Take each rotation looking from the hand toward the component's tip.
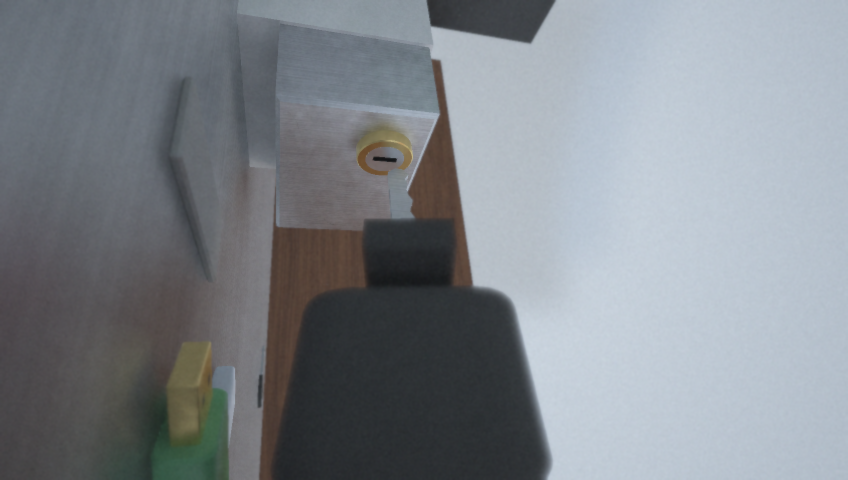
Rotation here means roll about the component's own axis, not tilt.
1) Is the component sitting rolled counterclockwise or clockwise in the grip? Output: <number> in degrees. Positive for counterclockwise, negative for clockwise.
-12.0
